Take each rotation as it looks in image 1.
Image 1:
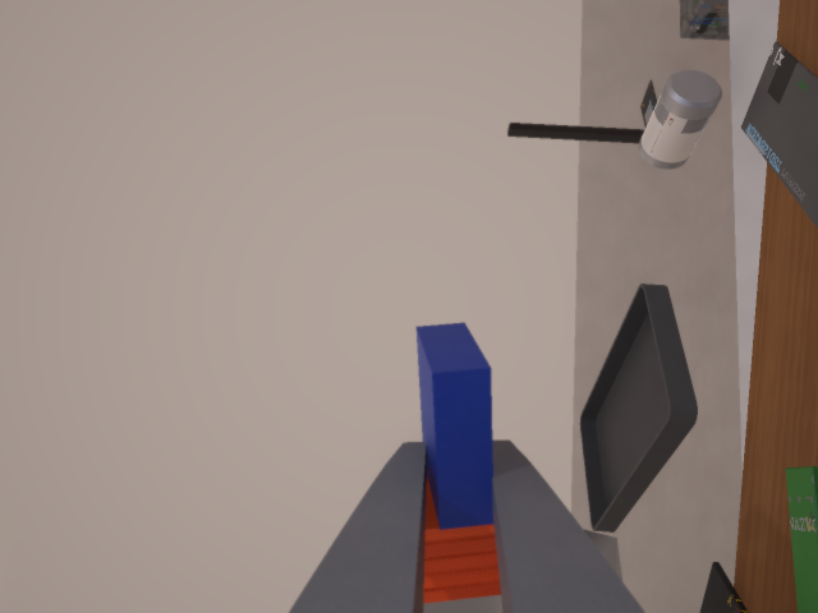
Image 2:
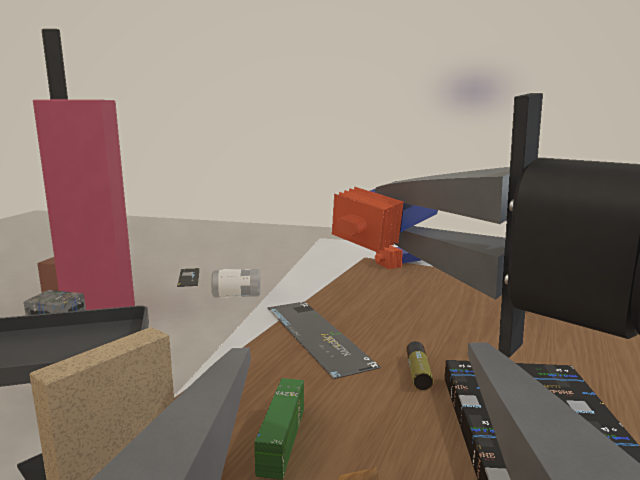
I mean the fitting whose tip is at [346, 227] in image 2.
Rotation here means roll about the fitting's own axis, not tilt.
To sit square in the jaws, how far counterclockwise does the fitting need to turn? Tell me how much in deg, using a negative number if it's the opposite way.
-9

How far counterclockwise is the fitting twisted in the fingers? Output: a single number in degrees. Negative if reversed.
9

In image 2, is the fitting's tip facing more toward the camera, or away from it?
Toward
